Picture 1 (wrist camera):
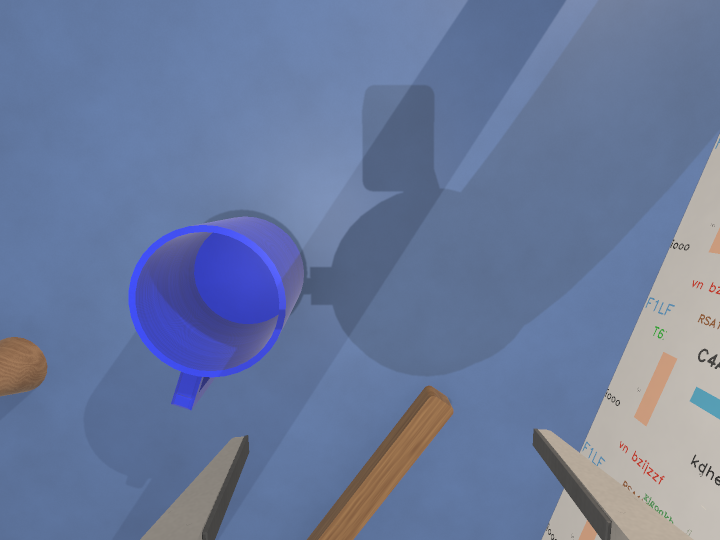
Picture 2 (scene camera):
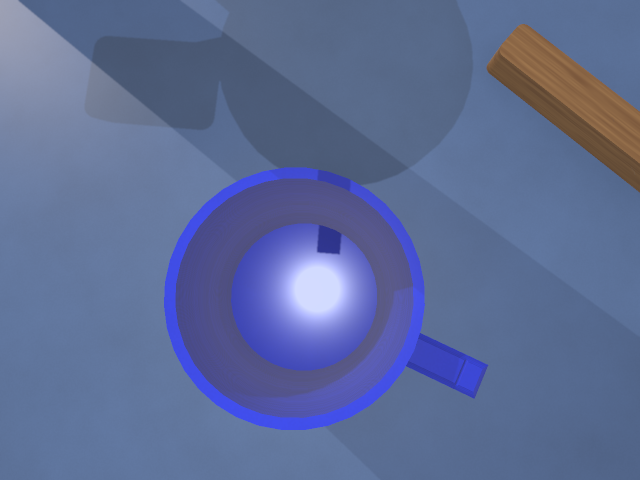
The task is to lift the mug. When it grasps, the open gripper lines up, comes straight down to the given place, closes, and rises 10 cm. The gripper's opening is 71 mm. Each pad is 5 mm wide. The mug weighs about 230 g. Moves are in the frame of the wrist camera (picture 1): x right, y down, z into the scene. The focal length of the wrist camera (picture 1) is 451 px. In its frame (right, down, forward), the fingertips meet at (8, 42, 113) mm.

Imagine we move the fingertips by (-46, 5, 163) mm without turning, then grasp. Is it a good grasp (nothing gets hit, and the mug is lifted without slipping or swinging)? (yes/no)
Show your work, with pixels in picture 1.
Open fingertips: (238, 349) and (355, 346)
Their height above the table: 55 mm
Way in: a finger hits the mug at (222, 375).
Answer: no

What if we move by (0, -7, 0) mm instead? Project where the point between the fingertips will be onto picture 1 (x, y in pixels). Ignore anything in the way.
(391, 412)

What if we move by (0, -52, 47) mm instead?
(382, 242)

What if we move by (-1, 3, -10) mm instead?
(390, 471)

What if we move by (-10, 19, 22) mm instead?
(352, 476)
